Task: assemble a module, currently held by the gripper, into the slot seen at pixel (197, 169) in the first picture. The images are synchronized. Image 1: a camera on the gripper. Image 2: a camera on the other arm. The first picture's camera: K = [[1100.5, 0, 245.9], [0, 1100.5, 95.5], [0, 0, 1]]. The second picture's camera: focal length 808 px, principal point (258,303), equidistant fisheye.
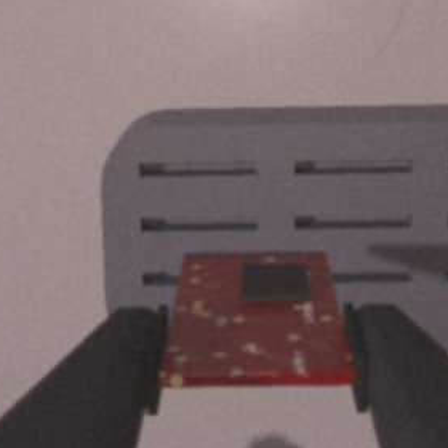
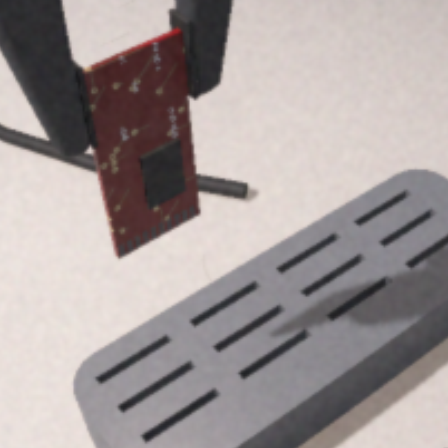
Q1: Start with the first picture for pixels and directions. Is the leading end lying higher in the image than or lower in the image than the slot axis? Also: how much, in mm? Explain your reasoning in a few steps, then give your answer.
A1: Leading end at (255,256), slot at (197,169)
Gap along the axis ≈ 42.1 mm
Pushed straight in, it lands at (254,192)
Its miss has a component of 23.4 px toward the bottom of the picture
Scale that way ≈ 5.21 px/mm
Offset = 23.4 / 5.21 = 4.5 mm
=> 4.5 mm lower
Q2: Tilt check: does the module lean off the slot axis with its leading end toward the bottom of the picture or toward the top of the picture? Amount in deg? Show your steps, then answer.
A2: Leading end at (255,256)
30 mm back along its center line: (256,325)
If it were straight, that would be at (256,325)
The difference has a component of 0.0 px toward the bottom of the picture
At about 7.79 px/mm, that's 0.0 / 7.79 = 0.0 mm
Its tail end leans asin(0.0 / 30) = 0° that way
=> 0°
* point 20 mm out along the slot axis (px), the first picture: (192,193)
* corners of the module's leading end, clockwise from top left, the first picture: (184,252), (325,250), (325,260), (185,262)
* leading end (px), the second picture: (158,235)
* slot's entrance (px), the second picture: (134,359)
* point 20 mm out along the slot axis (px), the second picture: (121,310)
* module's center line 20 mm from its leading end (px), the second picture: (147,165)
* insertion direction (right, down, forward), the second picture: [0.02, 0.63, 0.77]
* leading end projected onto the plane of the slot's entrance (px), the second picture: (178,349)
